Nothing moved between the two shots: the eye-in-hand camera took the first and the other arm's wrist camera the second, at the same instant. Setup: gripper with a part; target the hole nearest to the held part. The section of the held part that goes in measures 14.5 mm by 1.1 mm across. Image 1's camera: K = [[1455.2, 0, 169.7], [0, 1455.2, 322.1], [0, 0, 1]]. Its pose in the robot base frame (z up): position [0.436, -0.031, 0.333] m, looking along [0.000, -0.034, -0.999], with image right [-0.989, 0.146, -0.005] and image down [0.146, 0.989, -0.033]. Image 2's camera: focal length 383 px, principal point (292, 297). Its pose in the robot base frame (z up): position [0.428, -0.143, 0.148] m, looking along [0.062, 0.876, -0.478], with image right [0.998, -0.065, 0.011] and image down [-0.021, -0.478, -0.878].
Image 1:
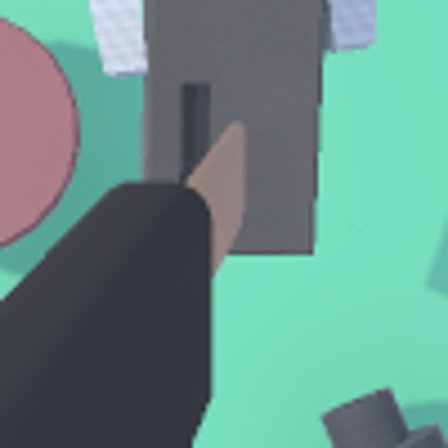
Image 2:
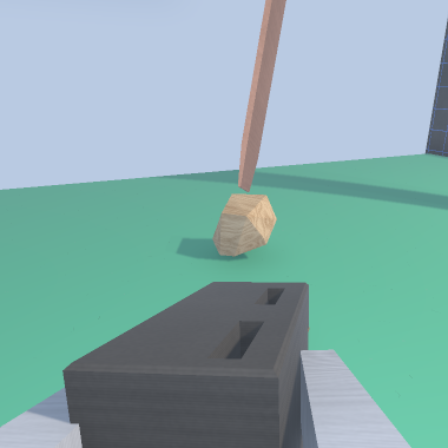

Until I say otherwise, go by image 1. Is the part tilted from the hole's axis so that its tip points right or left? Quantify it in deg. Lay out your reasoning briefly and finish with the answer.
Tip at (243, 164)
50 mm back along its center line: (188, 252)
If it were straight, that would be at (282, 230)
The difference has a component of 93.3 px left
At about 9.22 px/mm, that's 93.3 / 9.22 = 10.1 mm
Its rear end leans asin(10.1 / 50) = 12° that way, so its tip points right
=> right, 12°

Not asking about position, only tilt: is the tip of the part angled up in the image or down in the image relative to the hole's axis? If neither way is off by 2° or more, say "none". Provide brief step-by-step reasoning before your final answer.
Tip at (243, 164)
50 mm back along its center line: (188, 252)
If it were straight, that would be at (282, 230)
The difference has a component of 22.6 px down in the image
At about 9.08 px/mm, that's 22.6 / 9.08 = 2.5 mm
Its rear end leans asin(2.5 / 50) = 3° that way, so its tip points up in the image
=> up
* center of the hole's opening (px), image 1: (195, 140)
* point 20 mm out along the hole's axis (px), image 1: (202, 158)
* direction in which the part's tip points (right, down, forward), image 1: [0.17, -0.29, 0.94]
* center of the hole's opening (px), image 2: (270, 295)
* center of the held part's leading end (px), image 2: (243, 189)
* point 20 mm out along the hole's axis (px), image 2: (269, 205)
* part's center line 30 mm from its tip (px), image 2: (269, 40)
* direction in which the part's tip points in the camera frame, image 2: [-0.20, 0.96, 0.17]
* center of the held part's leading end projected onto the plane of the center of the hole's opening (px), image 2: (247, 295)
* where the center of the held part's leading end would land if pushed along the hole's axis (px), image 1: (230, 143)
